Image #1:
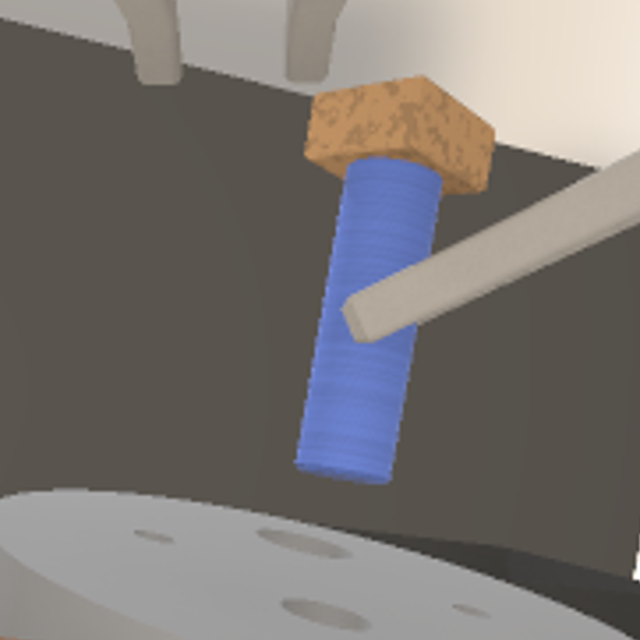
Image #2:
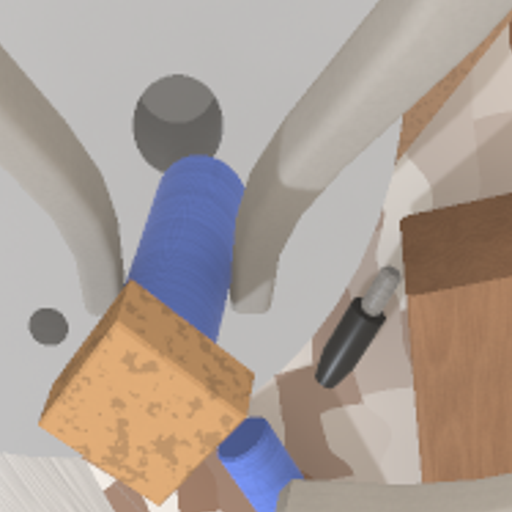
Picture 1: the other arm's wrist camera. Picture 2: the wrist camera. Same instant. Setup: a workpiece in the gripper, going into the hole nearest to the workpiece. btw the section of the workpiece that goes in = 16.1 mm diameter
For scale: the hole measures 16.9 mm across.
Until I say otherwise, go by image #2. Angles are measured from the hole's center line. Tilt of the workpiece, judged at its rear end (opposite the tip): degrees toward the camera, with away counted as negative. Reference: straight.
-5°
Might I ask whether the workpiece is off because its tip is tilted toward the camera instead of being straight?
Yes
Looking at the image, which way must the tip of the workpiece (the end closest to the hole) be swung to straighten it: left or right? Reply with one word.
left
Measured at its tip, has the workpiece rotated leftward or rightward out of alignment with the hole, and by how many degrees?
Rightward, 10°
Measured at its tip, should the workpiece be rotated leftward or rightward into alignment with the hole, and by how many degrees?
Leftward, 10°
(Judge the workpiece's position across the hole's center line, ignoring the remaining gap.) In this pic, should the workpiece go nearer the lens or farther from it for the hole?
Nearer
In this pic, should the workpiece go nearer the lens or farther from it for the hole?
Nearer
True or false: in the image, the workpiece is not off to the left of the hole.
True
